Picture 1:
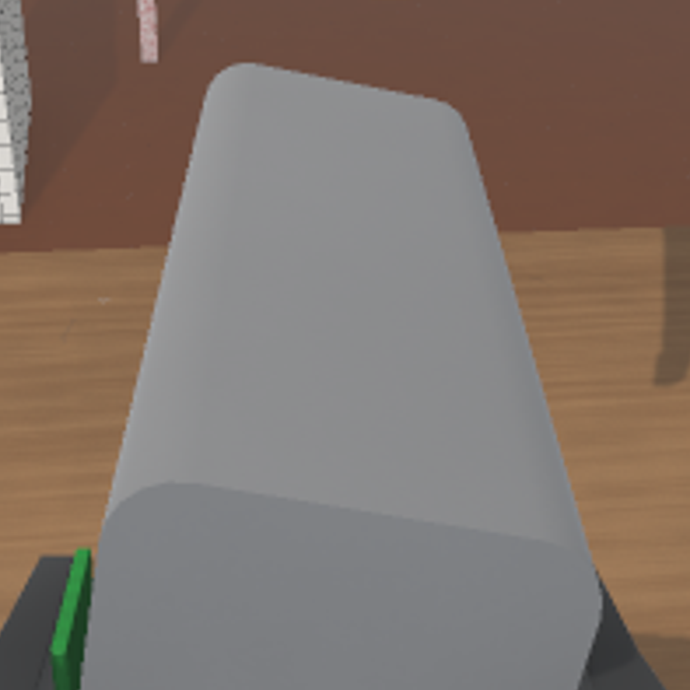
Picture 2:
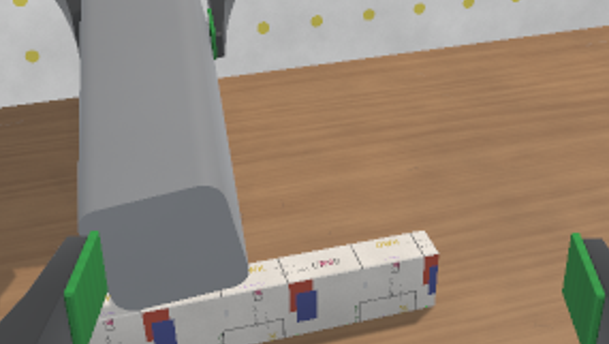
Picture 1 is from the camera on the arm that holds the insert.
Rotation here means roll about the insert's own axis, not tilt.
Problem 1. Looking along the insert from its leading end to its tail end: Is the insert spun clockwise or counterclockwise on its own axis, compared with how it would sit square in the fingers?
counterclockwise
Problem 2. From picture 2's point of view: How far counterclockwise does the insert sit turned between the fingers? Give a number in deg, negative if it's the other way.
10
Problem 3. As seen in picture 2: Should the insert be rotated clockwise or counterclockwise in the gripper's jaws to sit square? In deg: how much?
10 degrees clockwise
